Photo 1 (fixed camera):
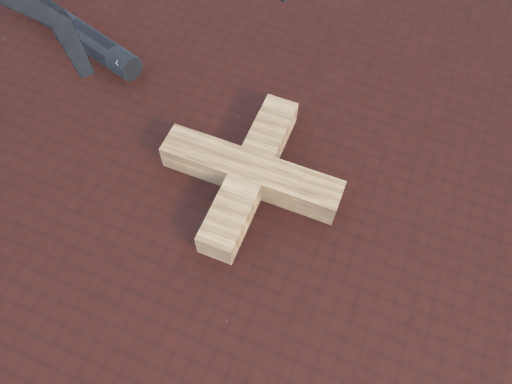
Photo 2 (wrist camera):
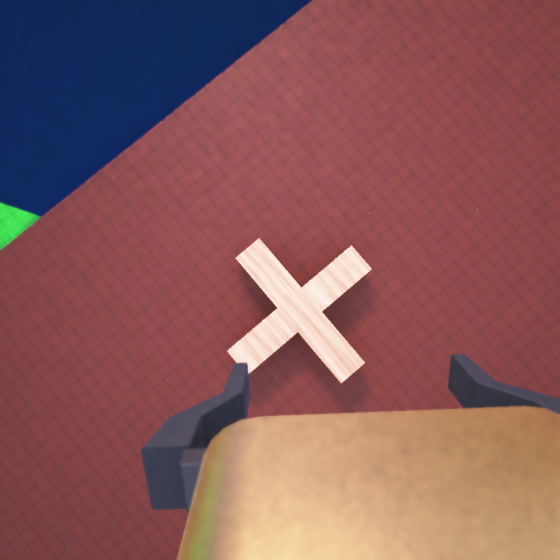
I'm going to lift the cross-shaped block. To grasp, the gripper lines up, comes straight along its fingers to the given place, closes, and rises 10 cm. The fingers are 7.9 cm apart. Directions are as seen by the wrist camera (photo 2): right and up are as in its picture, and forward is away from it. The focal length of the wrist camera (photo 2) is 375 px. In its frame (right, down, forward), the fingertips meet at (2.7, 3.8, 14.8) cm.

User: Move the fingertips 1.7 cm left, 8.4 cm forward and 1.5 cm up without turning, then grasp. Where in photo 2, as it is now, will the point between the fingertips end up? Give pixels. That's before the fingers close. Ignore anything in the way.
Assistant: (296, 317)

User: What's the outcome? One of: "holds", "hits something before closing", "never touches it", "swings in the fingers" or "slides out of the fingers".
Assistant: holds
